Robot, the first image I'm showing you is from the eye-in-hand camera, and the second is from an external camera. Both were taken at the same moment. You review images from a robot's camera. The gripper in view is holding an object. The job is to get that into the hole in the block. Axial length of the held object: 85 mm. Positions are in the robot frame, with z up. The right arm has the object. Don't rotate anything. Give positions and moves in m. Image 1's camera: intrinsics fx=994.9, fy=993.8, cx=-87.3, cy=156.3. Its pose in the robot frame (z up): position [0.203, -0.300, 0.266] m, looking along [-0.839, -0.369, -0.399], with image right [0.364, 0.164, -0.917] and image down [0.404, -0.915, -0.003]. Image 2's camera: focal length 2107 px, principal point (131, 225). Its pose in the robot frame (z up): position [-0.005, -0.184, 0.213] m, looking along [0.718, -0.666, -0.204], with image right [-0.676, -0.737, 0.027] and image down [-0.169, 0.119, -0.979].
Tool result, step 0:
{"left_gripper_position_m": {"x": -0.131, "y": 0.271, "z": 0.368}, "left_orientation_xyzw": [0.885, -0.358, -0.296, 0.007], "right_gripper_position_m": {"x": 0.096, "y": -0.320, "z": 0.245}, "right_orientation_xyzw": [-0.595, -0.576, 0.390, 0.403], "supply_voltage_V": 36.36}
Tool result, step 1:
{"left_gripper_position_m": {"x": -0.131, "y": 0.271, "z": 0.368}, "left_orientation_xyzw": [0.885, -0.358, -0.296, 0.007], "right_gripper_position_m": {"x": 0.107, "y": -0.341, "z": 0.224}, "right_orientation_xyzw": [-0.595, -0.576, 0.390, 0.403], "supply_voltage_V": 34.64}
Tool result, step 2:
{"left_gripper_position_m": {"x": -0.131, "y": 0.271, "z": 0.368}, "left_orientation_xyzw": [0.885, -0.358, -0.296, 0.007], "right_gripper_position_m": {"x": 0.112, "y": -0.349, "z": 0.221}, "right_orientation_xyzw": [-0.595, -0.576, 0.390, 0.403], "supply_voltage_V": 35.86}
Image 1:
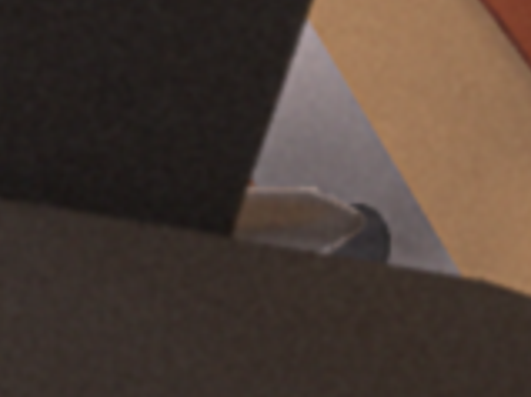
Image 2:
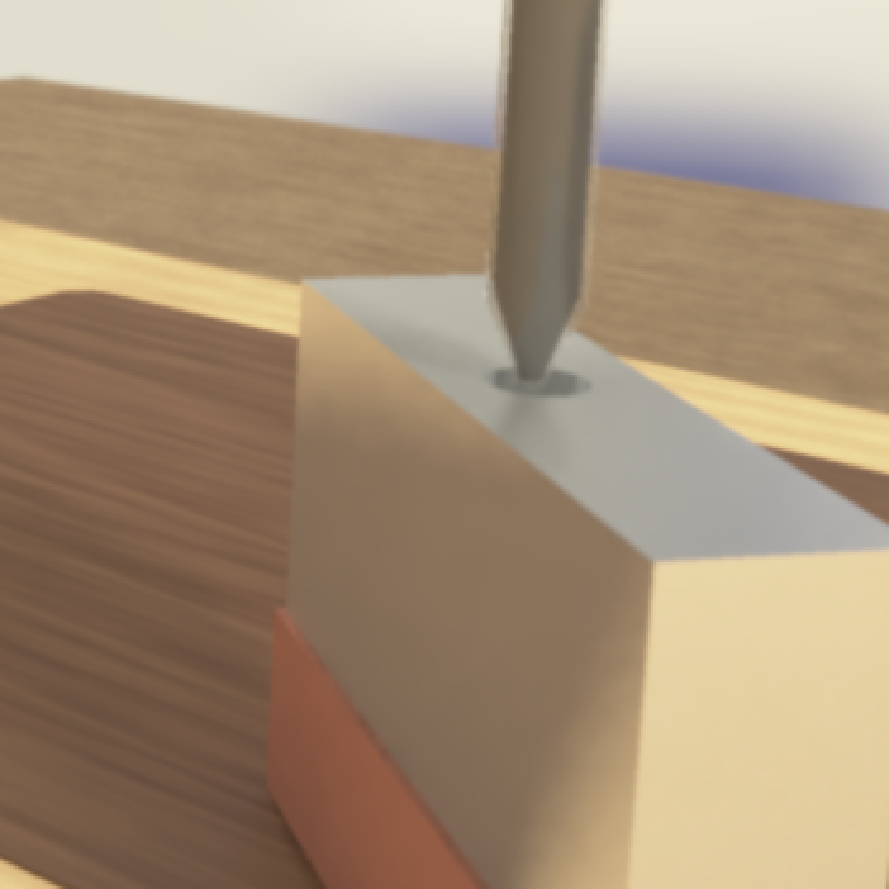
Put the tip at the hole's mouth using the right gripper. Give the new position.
{"x": 0.113, "y": -0.352, "z": 0.221}
